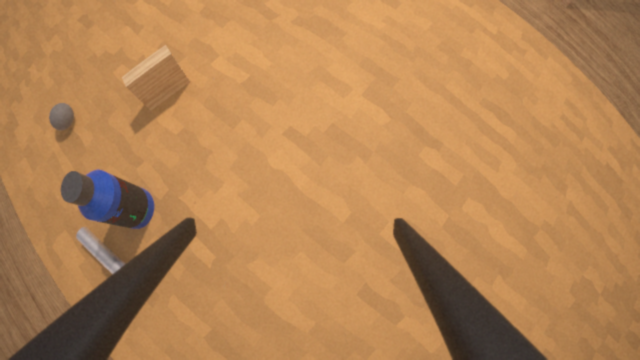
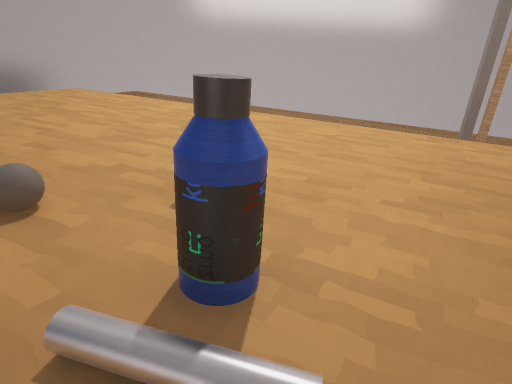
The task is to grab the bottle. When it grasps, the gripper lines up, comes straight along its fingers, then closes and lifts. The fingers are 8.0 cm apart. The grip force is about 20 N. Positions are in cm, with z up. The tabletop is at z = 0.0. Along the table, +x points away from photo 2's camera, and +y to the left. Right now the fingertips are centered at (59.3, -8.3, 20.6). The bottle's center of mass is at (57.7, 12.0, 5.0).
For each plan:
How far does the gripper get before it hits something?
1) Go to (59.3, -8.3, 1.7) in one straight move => All the way
